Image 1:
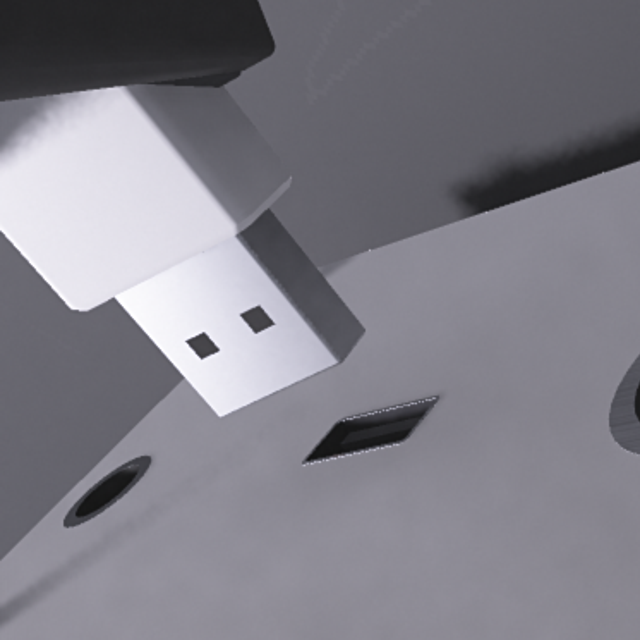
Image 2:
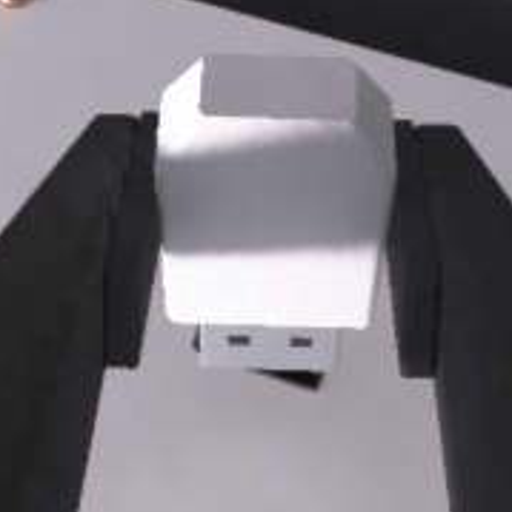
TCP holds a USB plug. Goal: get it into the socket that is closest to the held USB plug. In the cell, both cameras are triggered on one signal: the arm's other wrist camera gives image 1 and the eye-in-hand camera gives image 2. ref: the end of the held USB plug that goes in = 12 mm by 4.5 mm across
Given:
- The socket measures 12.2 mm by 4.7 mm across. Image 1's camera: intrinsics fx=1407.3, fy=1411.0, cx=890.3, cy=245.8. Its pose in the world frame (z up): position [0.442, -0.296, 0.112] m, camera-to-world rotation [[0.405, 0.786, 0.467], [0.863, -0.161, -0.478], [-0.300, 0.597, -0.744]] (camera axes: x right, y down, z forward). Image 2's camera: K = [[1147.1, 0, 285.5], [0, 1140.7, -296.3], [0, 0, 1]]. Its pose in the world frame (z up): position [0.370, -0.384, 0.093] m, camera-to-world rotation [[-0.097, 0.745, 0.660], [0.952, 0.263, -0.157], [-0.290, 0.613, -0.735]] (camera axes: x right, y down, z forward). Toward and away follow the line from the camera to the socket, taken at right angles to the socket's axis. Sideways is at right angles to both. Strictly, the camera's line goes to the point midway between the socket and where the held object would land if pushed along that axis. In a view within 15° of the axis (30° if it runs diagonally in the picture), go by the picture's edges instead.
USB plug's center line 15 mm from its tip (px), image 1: (159, 213)
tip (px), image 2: (270, 343)
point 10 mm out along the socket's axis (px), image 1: (288, 336)
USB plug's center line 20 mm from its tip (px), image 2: (273, 230)
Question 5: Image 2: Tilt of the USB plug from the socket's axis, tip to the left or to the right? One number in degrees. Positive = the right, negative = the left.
+1
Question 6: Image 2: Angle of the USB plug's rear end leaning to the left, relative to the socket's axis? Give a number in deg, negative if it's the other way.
+1
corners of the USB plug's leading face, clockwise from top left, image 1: (249, 386), (368, 330), (343, 363), (220, 420)
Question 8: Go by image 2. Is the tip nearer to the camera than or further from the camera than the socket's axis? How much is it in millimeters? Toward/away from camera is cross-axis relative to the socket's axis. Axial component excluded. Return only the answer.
3 mm nearer
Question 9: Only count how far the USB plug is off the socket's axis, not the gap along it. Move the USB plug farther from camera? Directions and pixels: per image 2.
Yes
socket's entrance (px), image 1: (370, 430)
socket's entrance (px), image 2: (262, 343)
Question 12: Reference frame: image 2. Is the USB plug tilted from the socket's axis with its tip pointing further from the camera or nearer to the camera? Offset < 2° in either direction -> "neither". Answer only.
nearer
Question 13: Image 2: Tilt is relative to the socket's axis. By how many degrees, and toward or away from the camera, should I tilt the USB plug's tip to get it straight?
3 degrees, away from the camera.
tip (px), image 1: (294, 375)
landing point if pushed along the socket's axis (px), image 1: (362, 452)
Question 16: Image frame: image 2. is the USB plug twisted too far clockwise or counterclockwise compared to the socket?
counterclockwise
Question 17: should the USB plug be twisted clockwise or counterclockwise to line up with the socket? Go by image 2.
clockwise
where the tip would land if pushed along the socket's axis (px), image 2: (268, 377)
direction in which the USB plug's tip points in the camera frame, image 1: [0.47, 0.79, 0.39]
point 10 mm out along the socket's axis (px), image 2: (264, 299)
